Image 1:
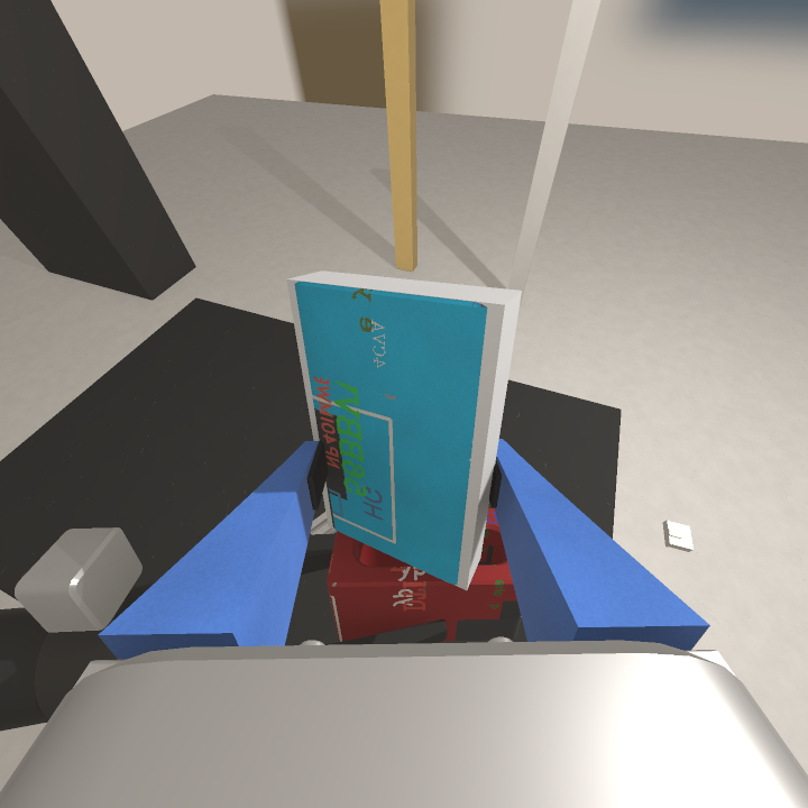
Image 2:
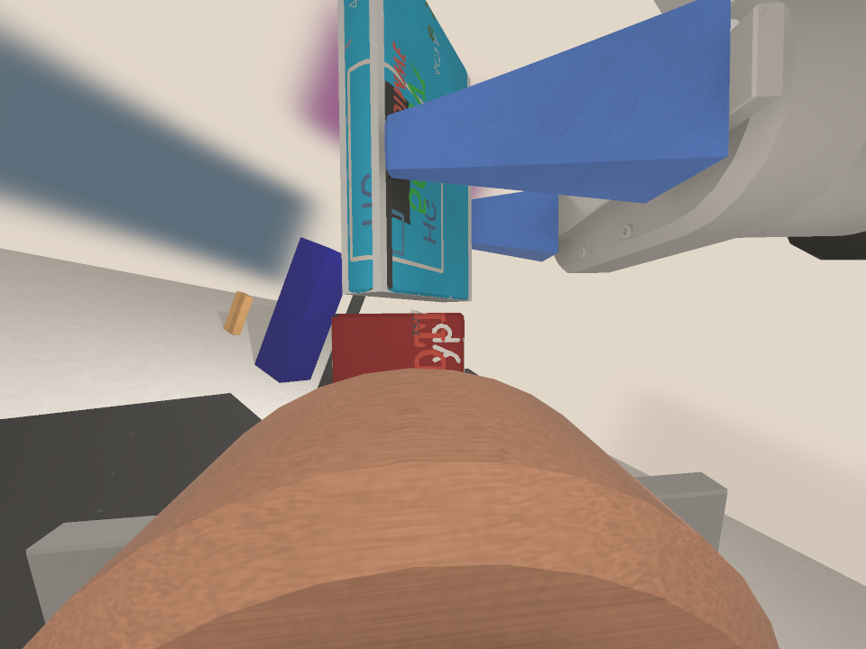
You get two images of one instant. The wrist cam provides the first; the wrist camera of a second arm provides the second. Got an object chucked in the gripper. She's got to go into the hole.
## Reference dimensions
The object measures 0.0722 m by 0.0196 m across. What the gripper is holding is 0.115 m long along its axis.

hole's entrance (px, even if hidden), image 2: [415, 314]
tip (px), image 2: [419, 298]
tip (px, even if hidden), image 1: [399, 540]
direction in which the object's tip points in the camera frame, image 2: [0.01, 1.00, 0.02]
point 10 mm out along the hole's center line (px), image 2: [415, 294]
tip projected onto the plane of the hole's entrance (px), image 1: [400, 550]
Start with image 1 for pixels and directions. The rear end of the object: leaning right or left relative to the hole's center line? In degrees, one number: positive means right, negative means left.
0
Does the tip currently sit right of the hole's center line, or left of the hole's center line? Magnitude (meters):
left, 0.0156 m
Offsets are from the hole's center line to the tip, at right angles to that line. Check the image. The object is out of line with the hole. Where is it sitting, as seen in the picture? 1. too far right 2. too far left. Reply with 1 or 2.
2
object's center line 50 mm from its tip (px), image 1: [397, 454]
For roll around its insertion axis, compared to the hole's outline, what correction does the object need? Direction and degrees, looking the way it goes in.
Counterclockwise 29°
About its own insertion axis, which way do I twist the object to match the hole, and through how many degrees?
Counterclockwise, through 29 degrees.
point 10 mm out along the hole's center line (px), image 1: [433, 529]
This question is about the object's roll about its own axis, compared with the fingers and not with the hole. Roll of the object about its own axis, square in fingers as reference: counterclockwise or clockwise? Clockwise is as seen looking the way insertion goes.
clockwise
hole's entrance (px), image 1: [432, 544]
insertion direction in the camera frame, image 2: [0.01, 1.00, 0.02]
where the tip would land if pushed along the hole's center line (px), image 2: [419, 314]
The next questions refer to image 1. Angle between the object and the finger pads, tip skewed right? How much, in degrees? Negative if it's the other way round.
0
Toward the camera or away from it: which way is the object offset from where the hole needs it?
Toward
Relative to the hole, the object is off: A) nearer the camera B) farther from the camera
A
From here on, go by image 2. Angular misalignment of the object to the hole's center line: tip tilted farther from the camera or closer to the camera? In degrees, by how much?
0°
